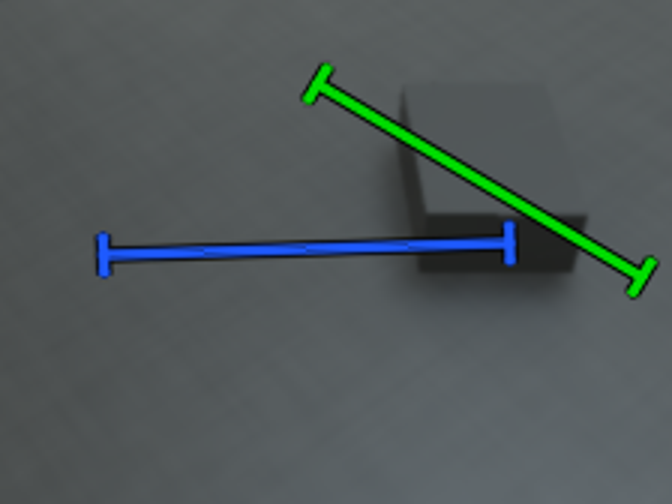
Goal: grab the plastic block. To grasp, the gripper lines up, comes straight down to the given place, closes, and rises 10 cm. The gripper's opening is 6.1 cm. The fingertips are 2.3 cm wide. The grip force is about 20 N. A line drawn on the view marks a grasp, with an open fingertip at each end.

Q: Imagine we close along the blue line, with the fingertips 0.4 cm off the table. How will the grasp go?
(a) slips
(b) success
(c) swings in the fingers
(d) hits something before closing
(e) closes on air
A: d
